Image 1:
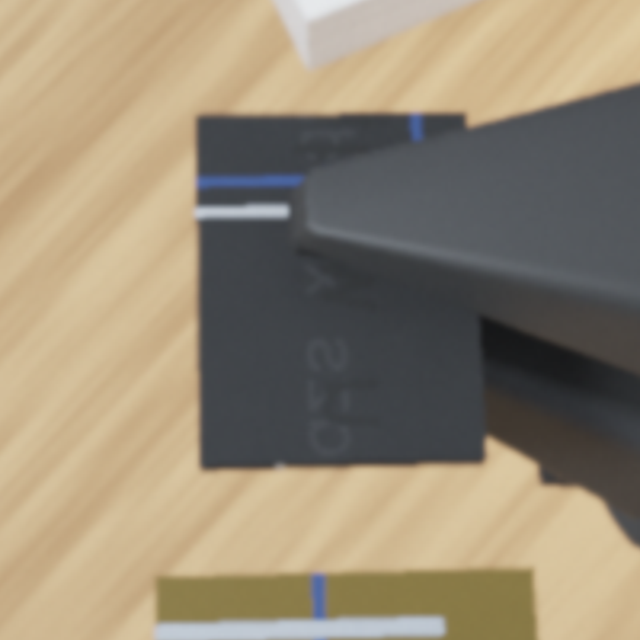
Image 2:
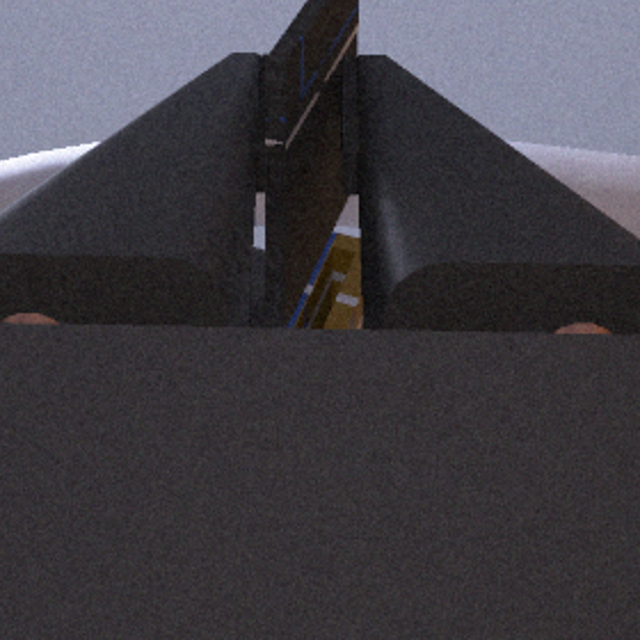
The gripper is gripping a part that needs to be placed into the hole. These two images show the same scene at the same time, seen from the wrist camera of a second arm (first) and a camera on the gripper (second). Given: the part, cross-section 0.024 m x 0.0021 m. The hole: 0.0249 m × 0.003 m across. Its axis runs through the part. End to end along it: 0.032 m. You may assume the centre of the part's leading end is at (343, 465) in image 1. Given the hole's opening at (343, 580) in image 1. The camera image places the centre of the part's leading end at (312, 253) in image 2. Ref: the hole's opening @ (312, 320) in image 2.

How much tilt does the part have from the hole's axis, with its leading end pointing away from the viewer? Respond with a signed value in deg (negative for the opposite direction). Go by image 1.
0
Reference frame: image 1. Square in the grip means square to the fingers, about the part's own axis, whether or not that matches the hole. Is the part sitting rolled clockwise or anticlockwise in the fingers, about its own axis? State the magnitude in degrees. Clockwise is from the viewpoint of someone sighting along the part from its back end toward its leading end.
19 deg clockwise
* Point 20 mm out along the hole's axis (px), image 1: (336, 349)
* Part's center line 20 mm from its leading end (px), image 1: (335, 242)
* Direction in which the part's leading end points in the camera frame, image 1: [0.04, 0.96, -0.26]
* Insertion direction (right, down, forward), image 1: [0.03, 0.96, -0.26]
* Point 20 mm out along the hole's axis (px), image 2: (314, 175)
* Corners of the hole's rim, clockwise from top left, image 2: (333, 246), (356, 252), (287, 410), (260, 401)
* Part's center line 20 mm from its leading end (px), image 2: (315, 100)
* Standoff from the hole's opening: 0.010 m
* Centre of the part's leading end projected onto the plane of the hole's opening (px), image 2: (311, 322)
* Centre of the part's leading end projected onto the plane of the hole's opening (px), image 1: (347, 580)
